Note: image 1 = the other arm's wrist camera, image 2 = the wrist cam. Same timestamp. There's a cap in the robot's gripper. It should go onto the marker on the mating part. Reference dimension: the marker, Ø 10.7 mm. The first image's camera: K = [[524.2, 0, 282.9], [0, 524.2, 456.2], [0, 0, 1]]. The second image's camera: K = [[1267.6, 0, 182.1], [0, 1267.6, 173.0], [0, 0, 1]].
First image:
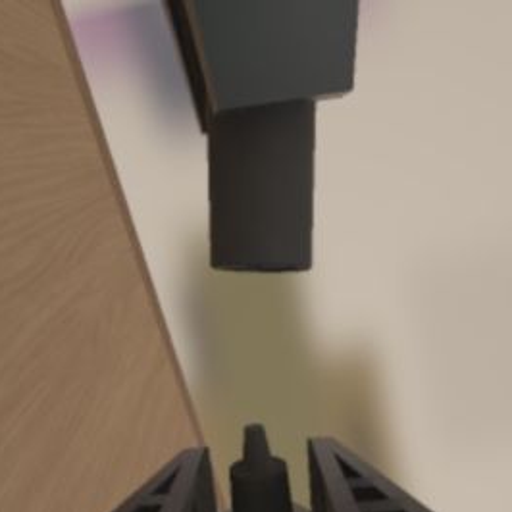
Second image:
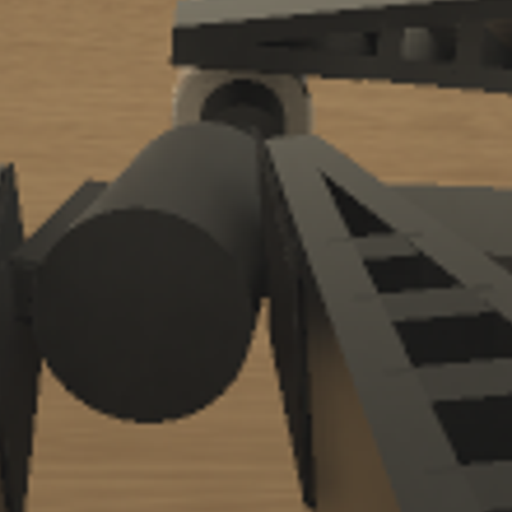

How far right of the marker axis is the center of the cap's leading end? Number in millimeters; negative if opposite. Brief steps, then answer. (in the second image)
Leading end at (206, 202), marker at (242, 163)
Gap along the axis ≈ 23.3 mm
Pushed straight on, it lands at (211, 131)
Its miss has a component of 32.4 px left
Scale that way ≈ 9.08 px/mm
Offset = 32.4 / 9.08 = 3.6 mm
Answer: -3.6
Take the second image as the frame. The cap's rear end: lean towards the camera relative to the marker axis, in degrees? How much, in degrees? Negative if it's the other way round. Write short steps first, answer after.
Leading end at (206, 202)
30 mm back along its center line: (149, 302)
If it were straight, that would be at (195, 345)
The difference has a component of 38.9 px towards the camera
At about 13.09 px/mm, that's 38.9 / 13.09 = 3.0 mm
Its rear end leans asin(3.0 / 30) = 6° that way, so its leading end points away from the camera
Answer: 6
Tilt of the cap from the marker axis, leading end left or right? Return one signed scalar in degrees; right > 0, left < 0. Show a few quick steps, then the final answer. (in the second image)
Leading end at (206, 202)
30 mm back along its center line: (149, 302)
If it were straight, that would be at (195, 345)
The difference has a component of 47.4 px left
At about 14.33 px/mm, that's 47.4 / 14.33 = 3.3 mm
Its rear end leans asin(3.3 / 30) = 6° that way, so its leading end points right
Answer: 6
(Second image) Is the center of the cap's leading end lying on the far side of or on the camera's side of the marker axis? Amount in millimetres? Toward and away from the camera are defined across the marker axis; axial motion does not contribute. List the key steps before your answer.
The second image: leading end at (206, 202), marker at (242, 163)
The first image: leading end at (261, 269), marker at (253, 427)
Let g be the gap along the axis, d the offset away from the second image's camera, and s the offset to the right in the second image
s ≈ -3.6 mm
In the second image it looks 3.5 mm out along the axis: 0.3 g + 0.95 d + 0.04 s = 3.5
In the first image it looks 23.2 mm out along the axis: 0.95 g - 0.32 s = 23.2
Solving: g = 23.2 mm, d = -3.5 mm
Answer: 3.5 mm to the camera's side
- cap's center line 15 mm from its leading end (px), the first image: (261, 156)
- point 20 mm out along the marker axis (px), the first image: (240, 296)
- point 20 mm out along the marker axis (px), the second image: (243, 227)
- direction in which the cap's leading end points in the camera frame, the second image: [0.15, -0.21, 0.97]
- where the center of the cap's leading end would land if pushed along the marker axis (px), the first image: (274, 417)
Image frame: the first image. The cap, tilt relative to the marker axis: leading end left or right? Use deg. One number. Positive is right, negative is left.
-5
